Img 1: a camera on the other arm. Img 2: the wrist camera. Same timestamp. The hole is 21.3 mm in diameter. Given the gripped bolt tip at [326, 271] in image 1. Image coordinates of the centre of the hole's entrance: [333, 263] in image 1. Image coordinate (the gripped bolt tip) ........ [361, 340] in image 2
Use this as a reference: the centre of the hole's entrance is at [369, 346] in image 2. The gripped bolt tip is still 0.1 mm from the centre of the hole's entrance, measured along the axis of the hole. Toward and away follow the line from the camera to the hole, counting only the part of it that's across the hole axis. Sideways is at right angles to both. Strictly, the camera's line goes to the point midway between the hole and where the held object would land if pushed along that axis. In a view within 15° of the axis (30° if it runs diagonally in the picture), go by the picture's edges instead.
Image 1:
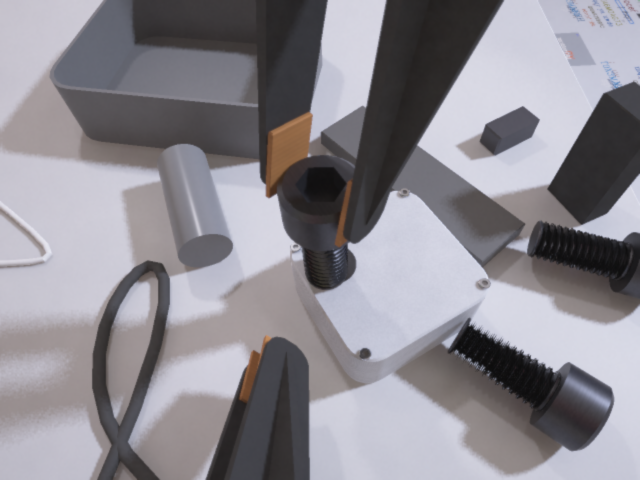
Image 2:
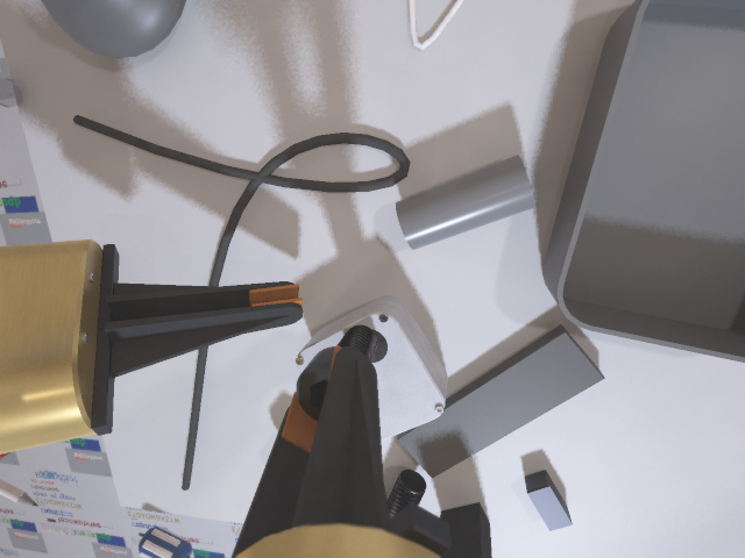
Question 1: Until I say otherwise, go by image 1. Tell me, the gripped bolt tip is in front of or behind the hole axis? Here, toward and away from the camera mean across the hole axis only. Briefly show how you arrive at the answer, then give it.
Image 1: leading end at [326, 271], hole at [333, 263]
Image 2: leading end at [361, 340], hole at [369, 346]
Let g be the gap along the axis, d the offset away from image 1's camera, and s the offset to the right in image 1
s ≈ -3.6 mm
In image 1 it looks -3.7 mm out along the axis: 0.5 g + 0.86 d + 0.01 s = -3.7
In image 2 it looks -0.8 mm out along the axis: 0.46 g - 0.44 d + 0.77 s = -0.8
Solving: g = 0.1 mm, d = -4.3 mm
Answer: In front
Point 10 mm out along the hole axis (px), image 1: [333, 252]
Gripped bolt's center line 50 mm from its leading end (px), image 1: [322, 205]
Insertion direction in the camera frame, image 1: [0.04, 0.54, 0.84]
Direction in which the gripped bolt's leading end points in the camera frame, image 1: [0.04, 0.54, 0.84]
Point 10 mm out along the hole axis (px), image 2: [365, 353]
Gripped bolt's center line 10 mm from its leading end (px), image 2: [357, 347]
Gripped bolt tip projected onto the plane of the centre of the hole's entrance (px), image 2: [361, 340]
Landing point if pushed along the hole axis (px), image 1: [326, 272]
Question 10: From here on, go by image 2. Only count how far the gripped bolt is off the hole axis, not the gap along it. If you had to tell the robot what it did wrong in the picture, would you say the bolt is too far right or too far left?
I'd say it's too far left.
